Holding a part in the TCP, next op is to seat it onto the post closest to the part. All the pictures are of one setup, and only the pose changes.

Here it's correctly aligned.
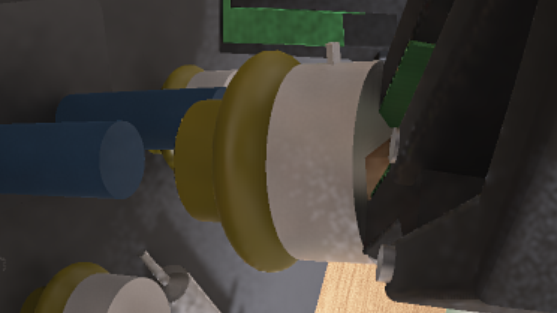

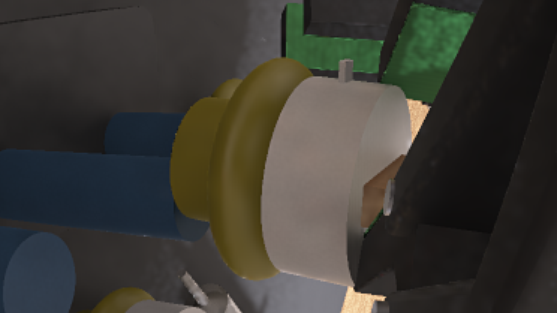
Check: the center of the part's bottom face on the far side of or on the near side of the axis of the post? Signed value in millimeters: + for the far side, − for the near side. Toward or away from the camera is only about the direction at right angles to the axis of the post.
-2.1
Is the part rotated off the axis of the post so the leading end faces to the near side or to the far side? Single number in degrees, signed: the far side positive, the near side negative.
0
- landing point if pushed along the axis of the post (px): (193, 157)

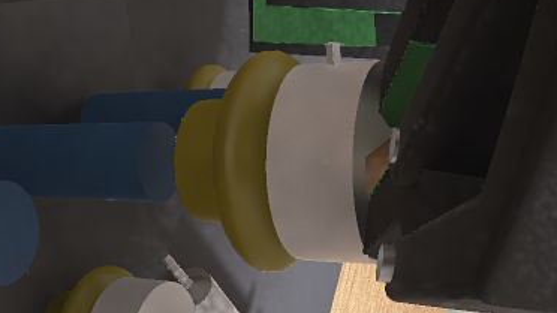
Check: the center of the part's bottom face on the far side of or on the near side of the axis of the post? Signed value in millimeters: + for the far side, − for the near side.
-0.2
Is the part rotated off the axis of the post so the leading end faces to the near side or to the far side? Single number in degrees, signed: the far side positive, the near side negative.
0
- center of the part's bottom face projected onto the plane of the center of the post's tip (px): (160, 160)

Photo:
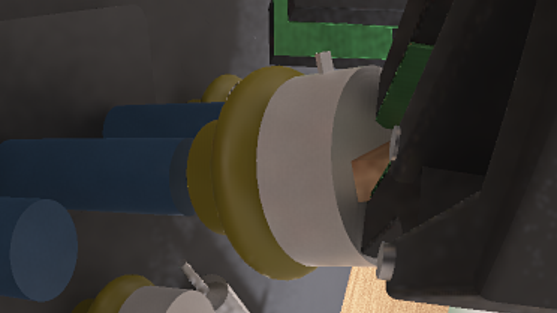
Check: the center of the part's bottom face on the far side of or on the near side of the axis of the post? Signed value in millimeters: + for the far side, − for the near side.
1.9
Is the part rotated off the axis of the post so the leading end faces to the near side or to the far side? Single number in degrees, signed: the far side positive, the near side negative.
11
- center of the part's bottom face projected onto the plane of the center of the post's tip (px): (194, 176)

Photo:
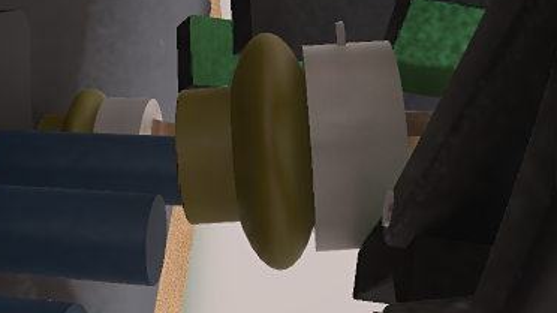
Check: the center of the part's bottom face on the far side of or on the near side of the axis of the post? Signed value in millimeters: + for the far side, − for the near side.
0.2
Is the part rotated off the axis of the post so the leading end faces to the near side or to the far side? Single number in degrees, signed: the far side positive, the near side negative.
-2
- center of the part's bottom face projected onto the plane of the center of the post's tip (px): (161, 156)

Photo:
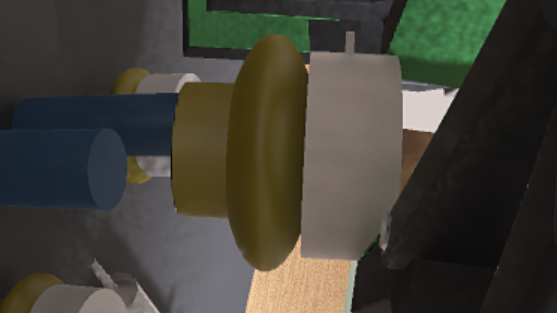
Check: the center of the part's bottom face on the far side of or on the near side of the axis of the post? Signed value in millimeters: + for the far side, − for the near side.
-11.0
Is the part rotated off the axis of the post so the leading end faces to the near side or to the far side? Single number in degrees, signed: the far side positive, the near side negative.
-13
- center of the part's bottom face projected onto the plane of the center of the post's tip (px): (83, 148)

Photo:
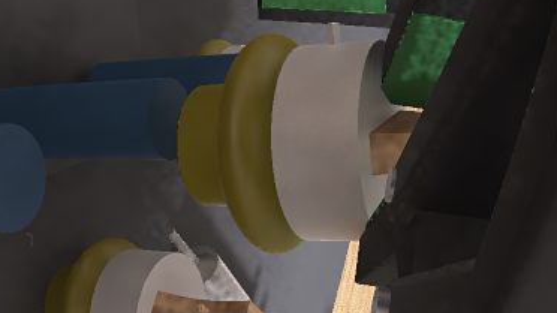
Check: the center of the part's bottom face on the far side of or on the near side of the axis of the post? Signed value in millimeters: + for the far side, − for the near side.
2.7
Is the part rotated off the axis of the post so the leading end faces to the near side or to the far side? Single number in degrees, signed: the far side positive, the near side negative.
-1
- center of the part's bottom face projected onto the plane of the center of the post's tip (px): (177, 145)

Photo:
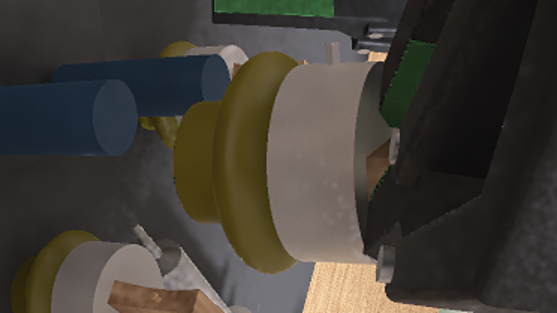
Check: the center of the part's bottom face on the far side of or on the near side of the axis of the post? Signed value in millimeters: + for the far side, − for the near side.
-2.9
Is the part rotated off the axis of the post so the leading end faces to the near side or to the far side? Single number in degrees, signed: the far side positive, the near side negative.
0
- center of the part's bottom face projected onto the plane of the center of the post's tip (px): (108, 160)
